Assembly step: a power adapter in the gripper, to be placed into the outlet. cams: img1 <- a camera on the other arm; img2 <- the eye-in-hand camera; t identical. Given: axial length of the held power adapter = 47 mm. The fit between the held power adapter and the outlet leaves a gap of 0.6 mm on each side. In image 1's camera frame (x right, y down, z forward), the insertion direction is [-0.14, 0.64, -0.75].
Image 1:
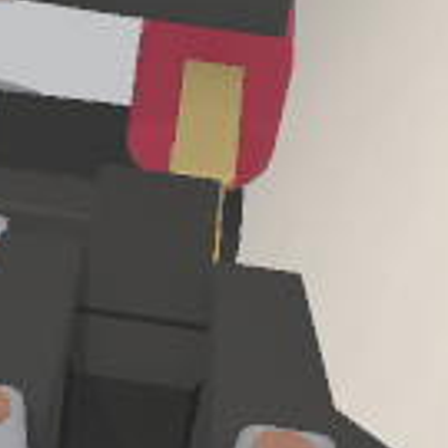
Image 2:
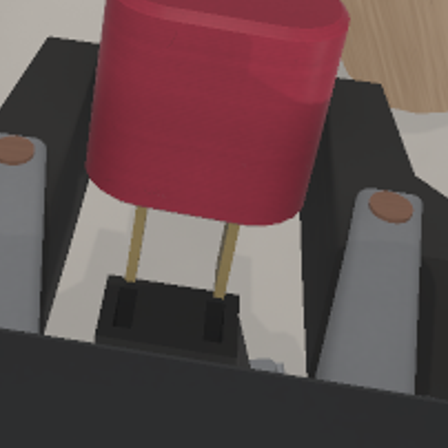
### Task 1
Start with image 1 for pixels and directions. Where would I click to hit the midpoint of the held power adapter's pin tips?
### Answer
(194, 222)

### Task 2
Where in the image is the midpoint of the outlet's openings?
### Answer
(150, 239)

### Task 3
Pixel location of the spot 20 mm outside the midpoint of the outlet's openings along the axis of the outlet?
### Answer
(167, 111)

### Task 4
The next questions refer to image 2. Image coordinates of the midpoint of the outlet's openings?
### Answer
(169, 314)

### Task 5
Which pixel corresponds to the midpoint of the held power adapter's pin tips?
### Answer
(175, 275)

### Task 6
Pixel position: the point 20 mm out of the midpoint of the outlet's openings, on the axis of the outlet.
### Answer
(185, 203)

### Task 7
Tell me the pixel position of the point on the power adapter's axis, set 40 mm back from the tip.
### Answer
(220, 38)

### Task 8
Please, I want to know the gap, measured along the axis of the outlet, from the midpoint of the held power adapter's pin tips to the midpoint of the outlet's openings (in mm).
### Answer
3 mm

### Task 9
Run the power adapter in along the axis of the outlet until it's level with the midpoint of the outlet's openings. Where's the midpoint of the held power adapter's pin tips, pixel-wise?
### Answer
(173, 292)

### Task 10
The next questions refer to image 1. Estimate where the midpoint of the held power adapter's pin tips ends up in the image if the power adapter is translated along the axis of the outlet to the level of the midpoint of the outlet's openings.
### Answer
(192, 245)

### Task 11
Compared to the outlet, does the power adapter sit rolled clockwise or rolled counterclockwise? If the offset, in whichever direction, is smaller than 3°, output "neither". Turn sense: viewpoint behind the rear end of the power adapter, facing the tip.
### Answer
neither

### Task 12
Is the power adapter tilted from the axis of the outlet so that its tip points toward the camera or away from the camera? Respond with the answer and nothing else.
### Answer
away

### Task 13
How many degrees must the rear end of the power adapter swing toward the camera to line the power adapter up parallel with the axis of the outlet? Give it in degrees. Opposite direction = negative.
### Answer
-2
